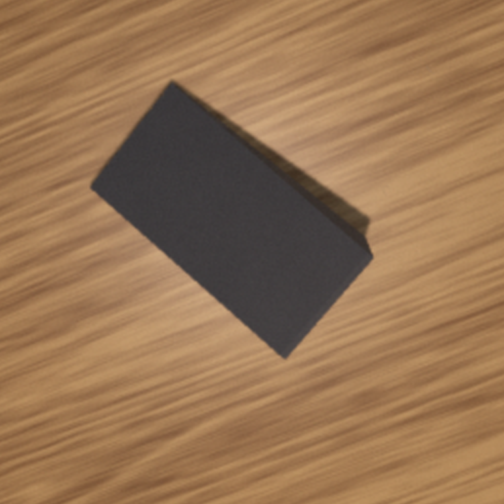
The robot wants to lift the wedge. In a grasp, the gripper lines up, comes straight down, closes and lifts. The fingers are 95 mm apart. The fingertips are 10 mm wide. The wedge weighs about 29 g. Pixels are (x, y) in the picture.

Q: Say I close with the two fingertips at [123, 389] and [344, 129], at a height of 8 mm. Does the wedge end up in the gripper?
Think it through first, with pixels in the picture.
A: Way in: clear.
The fingers overlap it by 9 mm from their tips.
Width at the pads: 35 mm
Once gripped, the pads press on it head-on.
Weight: about 29 g
Center of mass: [253, 237], 0 mm horizontally from the middle of where it's gripped
The pads can hold that.
Answer: Yes.
